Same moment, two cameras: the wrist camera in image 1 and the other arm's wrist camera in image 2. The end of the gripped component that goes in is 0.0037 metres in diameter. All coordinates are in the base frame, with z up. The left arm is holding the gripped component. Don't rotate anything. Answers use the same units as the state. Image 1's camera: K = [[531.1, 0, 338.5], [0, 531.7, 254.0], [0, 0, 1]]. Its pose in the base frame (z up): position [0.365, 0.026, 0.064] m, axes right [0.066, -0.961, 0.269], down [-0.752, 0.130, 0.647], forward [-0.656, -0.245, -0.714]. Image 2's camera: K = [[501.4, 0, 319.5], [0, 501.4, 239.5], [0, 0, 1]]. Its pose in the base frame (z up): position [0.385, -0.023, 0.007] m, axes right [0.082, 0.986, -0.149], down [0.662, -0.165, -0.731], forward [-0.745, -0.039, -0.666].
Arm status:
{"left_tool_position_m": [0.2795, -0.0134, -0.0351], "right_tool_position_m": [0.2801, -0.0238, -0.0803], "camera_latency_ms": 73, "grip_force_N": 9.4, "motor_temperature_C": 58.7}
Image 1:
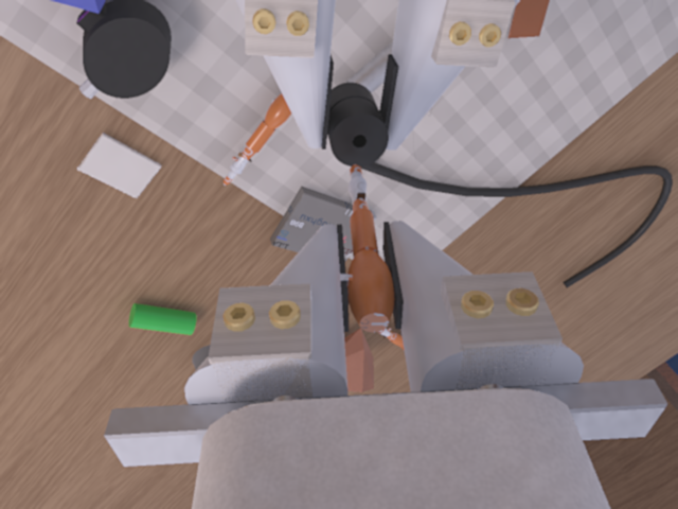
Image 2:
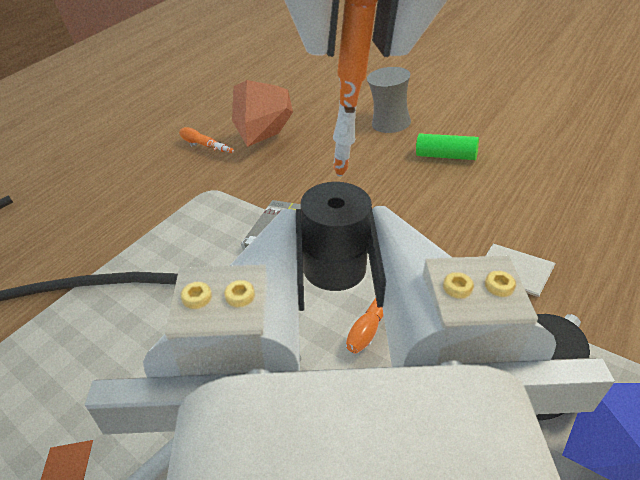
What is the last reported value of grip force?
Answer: 9.4 N
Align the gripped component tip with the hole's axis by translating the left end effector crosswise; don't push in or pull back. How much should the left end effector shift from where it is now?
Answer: [0.0062, -0.0015, 0.0001]
